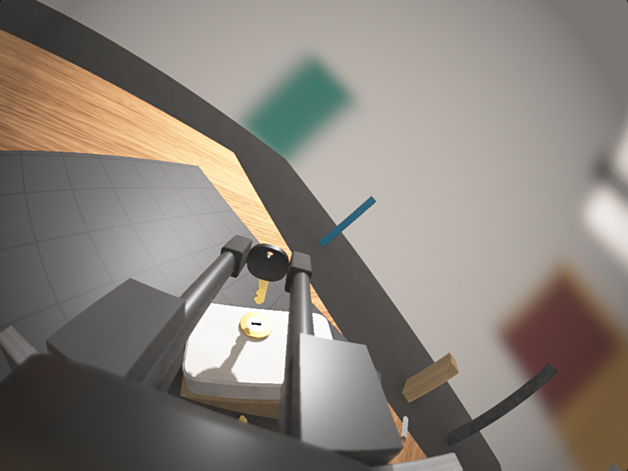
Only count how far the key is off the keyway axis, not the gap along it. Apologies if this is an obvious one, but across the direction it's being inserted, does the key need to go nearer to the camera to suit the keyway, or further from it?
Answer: nearer
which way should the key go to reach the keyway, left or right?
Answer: right
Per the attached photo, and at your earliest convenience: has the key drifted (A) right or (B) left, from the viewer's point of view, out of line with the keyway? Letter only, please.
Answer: B
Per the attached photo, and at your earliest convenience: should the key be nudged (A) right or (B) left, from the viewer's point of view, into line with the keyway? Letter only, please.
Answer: A
